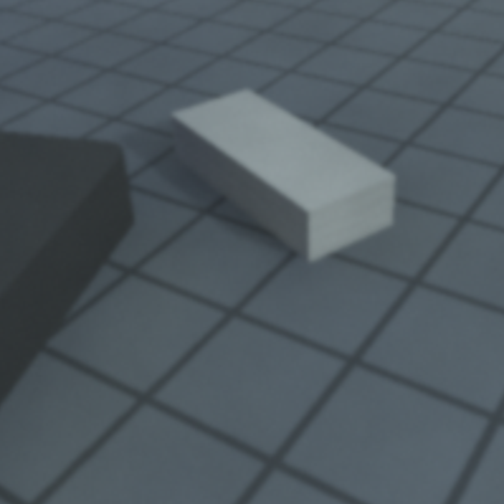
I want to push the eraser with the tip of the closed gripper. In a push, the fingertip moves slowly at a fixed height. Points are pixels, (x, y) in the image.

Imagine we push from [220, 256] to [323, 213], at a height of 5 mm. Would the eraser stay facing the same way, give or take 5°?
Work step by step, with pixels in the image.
In the image, it goes mostly right.
The center of mass is at [274, 165]. Projected to the push's height, it's at [275, 171].
The push's line passes below the center of mass.
Pushing right, below the center of mass, turns it counterclockwise.
Answer: No.
